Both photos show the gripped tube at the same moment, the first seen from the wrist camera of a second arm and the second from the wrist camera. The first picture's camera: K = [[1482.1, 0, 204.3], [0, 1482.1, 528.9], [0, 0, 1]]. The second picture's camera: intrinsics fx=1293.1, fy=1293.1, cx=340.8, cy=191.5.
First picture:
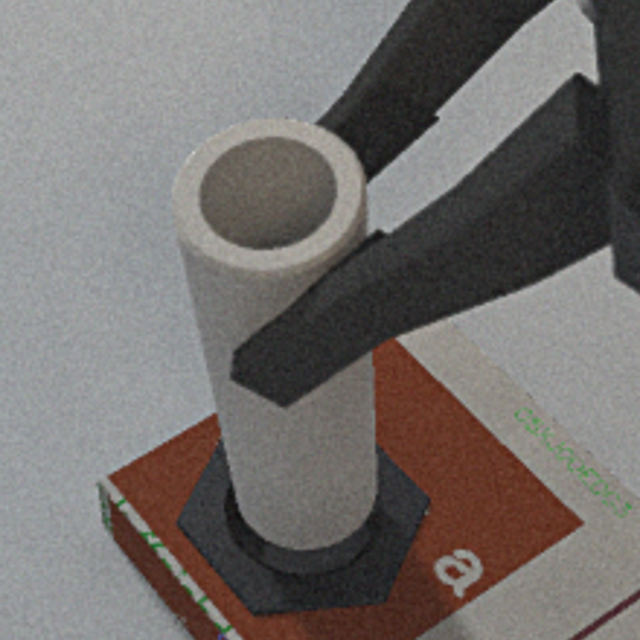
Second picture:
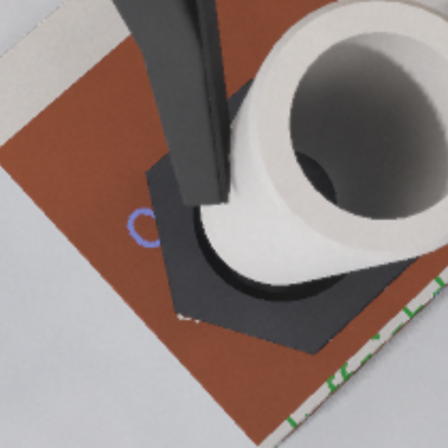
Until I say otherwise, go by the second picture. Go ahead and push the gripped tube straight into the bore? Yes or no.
No. Tilt the gripped tube's rear end 8° left and 6° up in the image, pivoting on its tip. Then guide it straight in.
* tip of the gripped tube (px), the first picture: (305, 485)
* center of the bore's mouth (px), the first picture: (303, 509)
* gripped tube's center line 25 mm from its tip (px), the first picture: (298, 426)
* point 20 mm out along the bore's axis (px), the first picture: (308, 454)
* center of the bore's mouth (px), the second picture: (282, 213)
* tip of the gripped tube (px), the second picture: (281, 204)
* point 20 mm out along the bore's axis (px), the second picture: (279, 192)
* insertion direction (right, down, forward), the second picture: [-0.02, 0.20, 0.98]
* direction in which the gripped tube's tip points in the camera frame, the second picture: [-0.16, 0.10, 0.98]
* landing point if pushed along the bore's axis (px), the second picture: (282, 213)
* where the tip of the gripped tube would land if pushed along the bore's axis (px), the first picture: (303, 509)
